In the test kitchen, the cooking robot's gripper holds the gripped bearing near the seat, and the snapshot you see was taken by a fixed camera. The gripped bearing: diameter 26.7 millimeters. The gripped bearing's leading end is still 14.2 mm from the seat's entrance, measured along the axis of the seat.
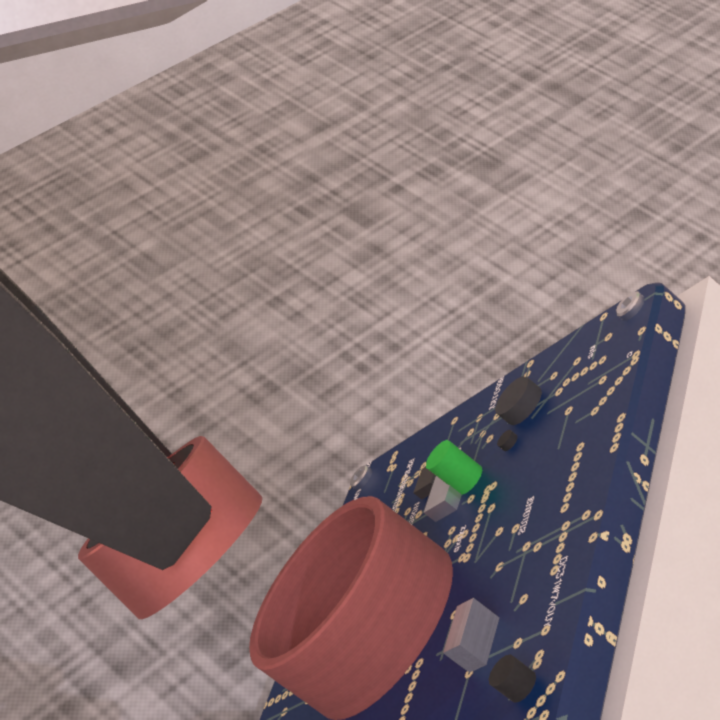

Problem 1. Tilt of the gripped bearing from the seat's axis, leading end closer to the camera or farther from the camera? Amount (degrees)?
6° closer
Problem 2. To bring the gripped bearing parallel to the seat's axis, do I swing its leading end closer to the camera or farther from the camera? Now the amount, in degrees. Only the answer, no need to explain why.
6° farther
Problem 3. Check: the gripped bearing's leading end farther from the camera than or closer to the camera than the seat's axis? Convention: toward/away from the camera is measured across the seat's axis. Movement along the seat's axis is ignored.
Farther
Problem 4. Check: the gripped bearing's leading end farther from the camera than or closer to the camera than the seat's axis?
Farther
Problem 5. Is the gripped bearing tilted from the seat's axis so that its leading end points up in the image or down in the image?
Down
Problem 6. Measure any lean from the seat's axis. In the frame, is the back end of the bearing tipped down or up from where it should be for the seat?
up
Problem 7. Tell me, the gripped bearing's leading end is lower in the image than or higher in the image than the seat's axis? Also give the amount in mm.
7 mm lower
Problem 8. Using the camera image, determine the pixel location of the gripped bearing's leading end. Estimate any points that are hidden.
[199, 556]
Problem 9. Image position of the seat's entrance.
[313, 579]
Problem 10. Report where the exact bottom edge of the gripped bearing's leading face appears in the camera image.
[137, 618]
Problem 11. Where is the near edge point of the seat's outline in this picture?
[340, 597]
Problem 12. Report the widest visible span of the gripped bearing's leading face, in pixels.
174
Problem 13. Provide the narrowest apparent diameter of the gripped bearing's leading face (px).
30
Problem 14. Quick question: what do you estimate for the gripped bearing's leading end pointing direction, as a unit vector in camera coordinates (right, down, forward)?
[0.68, 0.72, 0.15]
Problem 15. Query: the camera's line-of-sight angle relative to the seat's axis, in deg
70
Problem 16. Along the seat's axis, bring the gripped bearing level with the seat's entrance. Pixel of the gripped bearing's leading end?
[269, 607]
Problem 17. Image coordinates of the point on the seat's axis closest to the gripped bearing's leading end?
[242, 526]
